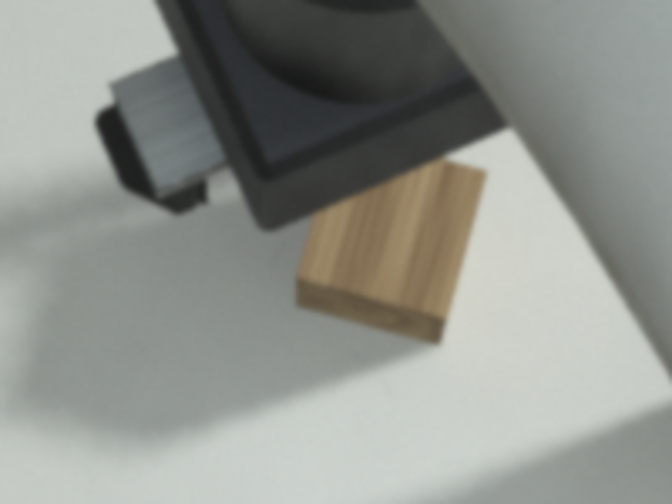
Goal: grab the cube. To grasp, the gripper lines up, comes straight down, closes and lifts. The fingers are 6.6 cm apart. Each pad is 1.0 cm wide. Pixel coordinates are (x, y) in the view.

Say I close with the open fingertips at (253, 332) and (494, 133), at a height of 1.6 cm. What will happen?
It's held firmly, and lifts cleanly.
